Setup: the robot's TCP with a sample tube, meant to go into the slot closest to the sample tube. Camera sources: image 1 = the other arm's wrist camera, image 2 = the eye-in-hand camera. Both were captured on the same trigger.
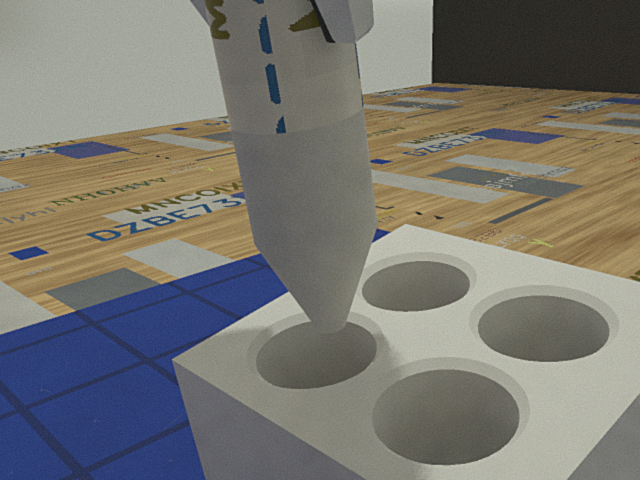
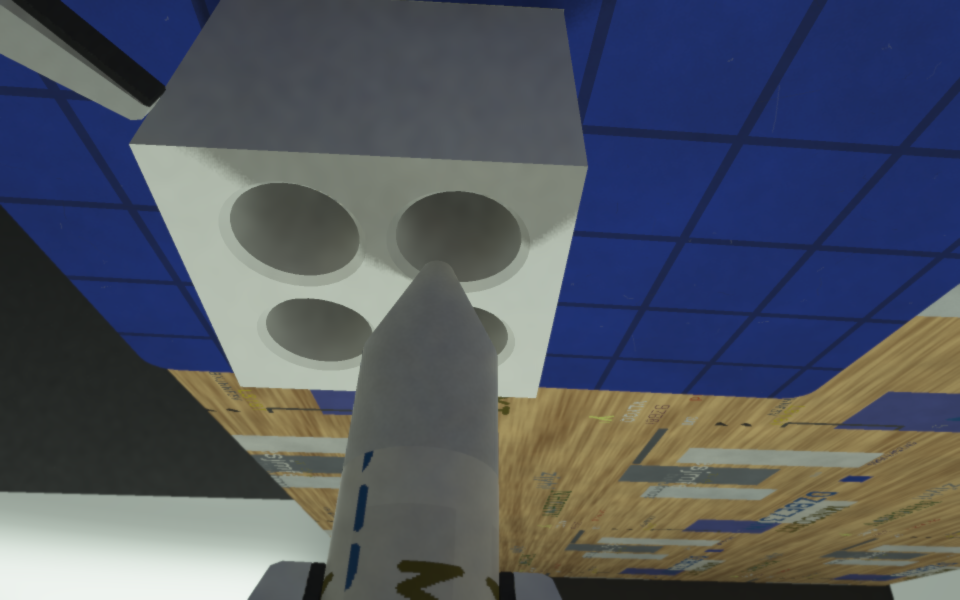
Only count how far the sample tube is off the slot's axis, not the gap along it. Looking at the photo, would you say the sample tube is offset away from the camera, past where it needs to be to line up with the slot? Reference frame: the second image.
Yes

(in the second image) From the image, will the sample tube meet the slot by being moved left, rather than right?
No

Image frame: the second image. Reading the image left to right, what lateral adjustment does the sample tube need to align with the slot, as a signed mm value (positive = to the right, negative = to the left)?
+4 mm
